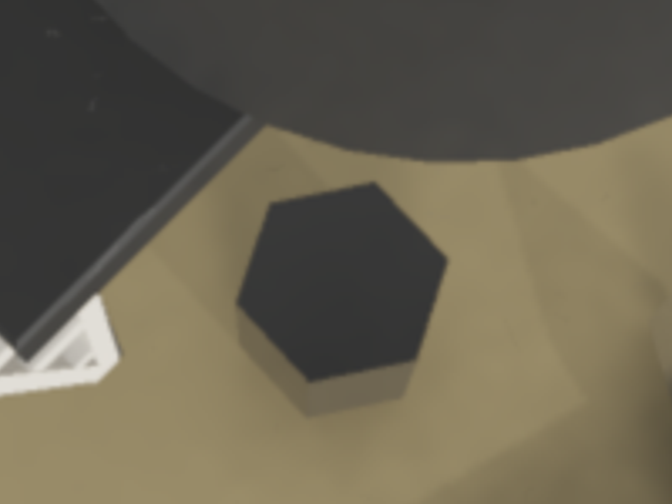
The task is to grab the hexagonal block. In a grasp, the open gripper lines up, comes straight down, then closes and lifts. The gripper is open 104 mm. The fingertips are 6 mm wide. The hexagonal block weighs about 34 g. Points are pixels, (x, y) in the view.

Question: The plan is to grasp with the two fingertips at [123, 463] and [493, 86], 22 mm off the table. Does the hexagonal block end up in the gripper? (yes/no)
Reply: yes
